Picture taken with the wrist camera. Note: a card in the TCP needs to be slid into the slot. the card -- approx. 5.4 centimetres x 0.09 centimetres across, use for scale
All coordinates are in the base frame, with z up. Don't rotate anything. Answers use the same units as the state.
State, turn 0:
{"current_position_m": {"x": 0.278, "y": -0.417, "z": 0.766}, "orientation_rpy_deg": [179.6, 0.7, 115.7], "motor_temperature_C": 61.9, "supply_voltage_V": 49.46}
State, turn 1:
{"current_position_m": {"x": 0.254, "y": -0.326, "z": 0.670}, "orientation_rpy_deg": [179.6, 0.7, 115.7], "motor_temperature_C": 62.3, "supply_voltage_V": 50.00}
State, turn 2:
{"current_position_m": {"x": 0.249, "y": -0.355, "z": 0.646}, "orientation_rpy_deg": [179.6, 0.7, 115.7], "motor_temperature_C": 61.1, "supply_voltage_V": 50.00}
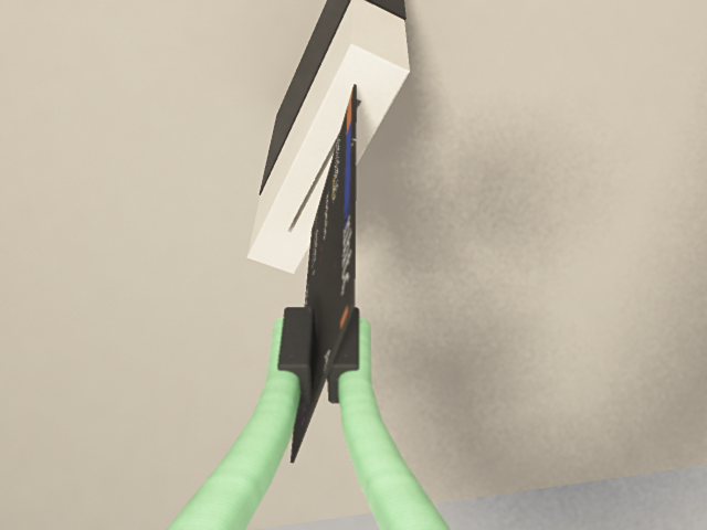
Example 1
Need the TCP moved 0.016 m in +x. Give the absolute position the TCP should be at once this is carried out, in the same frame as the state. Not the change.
{"x": 0.265, "y": -0.355, "z": 0.646}
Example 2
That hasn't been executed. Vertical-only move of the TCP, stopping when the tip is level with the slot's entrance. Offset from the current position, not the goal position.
{"x": 0.000, "y": 0.000, "z": -0.001}
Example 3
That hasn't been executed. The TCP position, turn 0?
{"x": 0.278, "y": -0.417, "z": 0.766}
